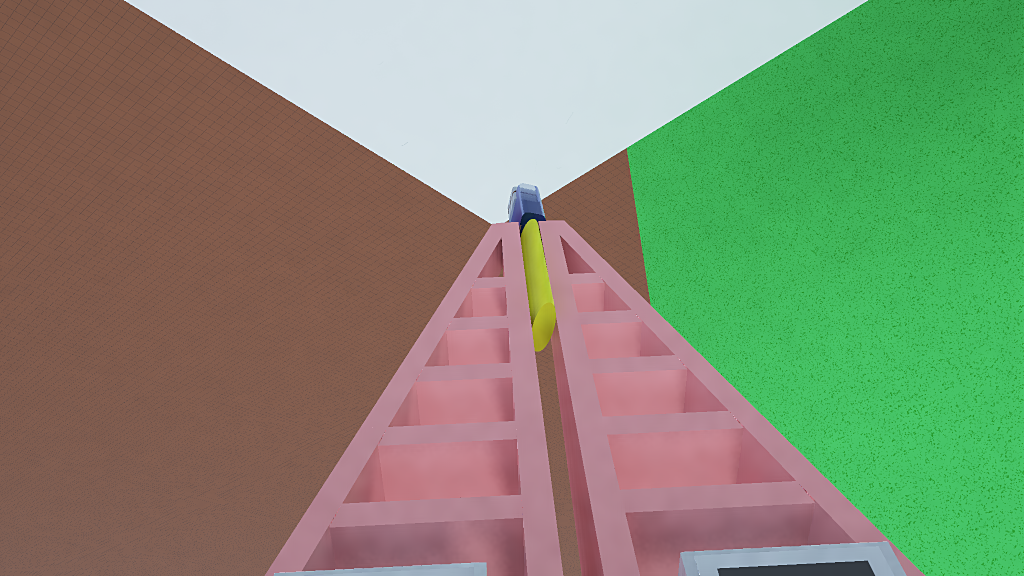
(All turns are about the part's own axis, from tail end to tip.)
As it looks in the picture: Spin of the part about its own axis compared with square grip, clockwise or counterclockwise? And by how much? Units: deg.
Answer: Clockwise, 15°
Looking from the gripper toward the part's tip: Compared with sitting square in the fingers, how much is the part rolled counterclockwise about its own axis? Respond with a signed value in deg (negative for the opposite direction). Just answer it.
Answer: -15
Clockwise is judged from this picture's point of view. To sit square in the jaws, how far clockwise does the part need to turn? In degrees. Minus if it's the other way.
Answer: -15
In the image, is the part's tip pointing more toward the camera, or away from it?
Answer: Away
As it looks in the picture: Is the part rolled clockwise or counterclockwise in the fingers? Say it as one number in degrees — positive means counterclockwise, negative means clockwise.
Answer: -15
